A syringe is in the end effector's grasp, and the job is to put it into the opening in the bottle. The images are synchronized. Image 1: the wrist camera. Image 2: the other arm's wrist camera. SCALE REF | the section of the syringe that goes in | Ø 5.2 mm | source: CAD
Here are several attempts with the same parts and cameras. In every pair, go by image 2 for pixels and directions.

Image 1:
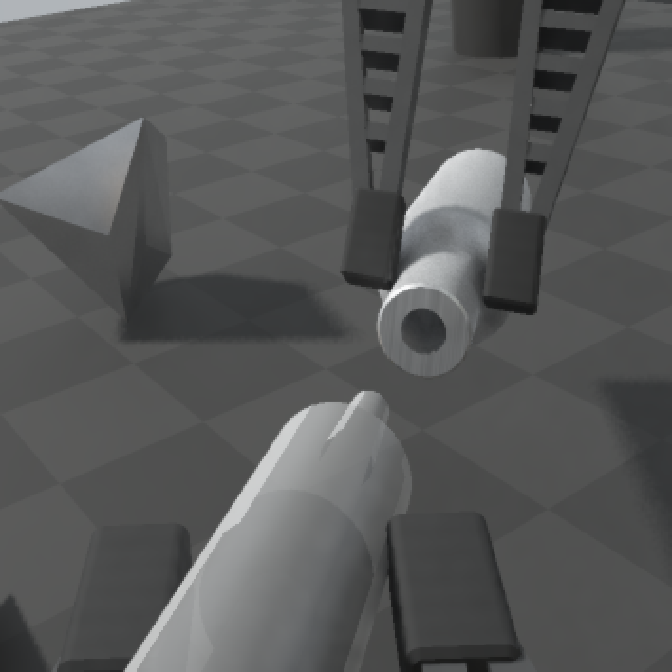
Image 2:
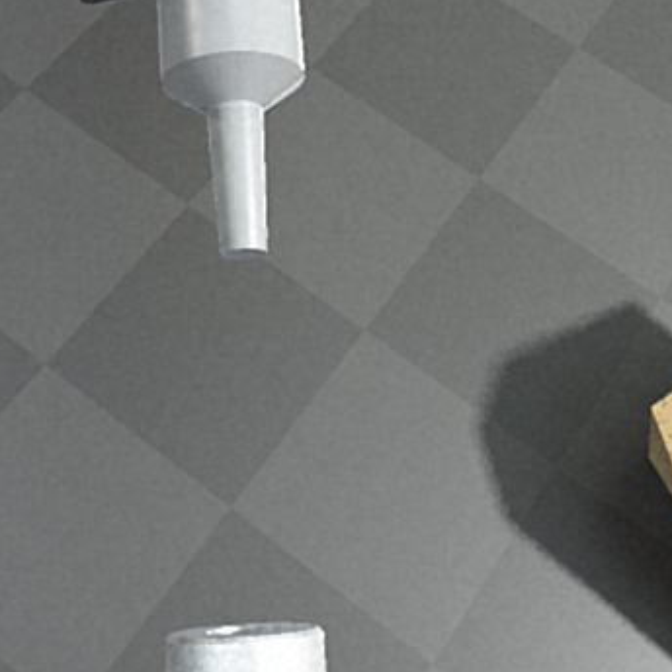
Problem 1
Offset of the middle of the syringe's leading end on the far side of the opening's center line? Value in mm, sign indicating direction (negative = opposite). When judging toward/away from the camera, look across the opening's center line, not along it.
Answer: -1
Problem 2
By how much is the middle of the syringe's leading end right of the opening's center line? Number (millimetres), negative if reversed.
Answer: 2
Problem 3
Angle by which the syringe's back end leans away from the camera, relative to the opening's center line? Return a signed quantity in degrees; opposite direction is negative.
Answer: 0
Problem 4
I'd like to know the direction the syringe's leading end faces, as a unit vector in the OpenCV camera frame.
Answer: [0.06, 0.97, -0.24]

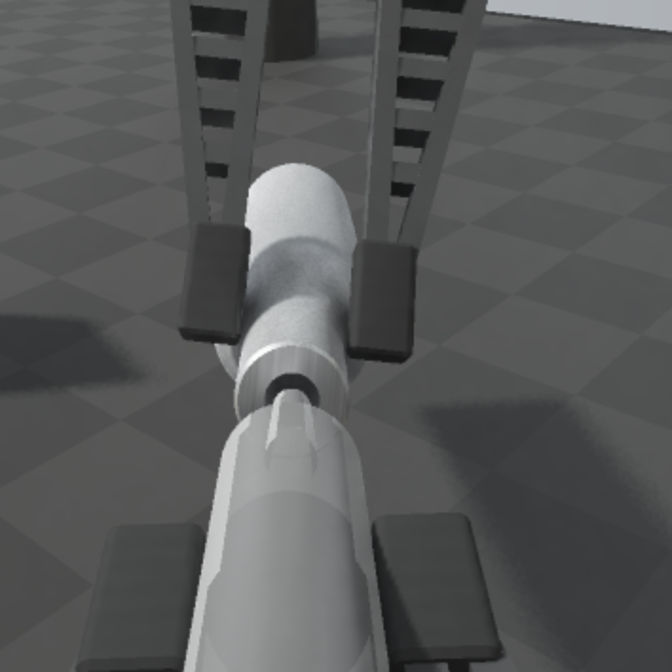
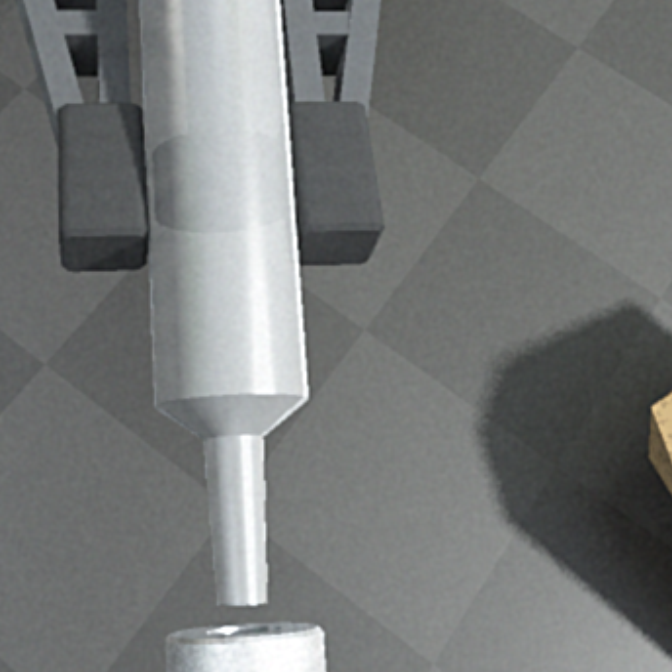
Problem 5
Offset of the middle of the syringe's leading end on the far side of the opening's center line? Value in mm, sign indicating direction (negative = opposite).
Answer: 0
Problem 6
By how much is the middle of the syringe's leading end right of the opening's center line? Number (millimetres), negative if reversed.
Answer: 0
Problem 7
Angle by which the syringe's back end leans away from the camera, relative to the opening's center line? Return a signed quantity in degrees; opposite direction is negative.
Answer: 0
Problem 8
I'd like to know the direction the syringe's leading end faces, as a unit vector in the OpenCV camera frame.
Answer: [0.06, 0.97, -0.24]

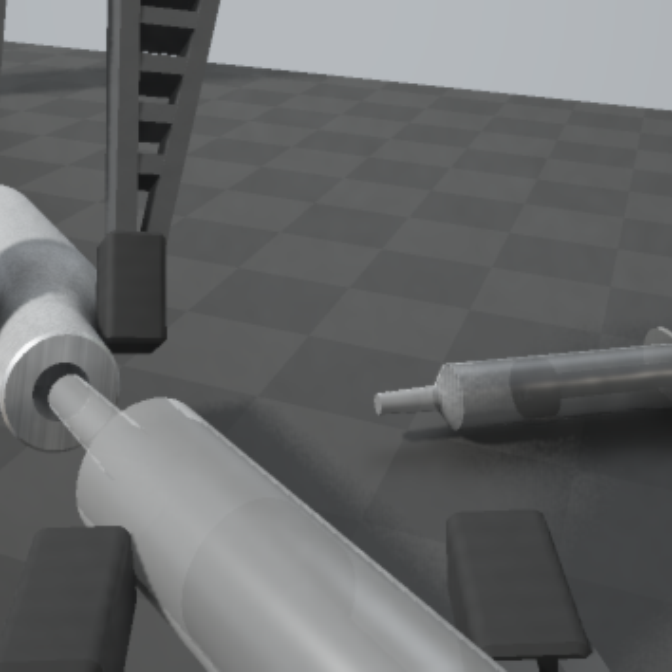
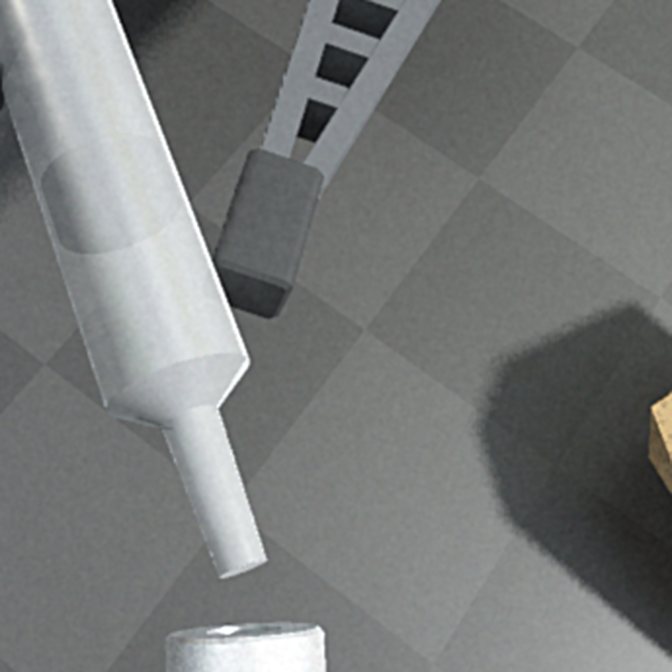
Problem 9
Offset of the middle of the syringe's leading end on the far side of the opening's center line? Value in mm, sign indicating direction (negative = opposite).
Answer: -1
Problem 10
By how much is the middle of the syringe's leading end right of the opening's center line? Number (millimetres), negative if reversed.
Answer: 0
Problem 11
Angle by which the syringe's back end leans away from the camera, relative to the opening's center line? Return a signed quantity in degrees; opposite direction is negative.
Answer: 9
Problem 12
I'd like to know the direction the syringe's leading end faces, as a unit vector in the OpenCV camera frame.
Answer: [0.34, 0.86, -0.37]
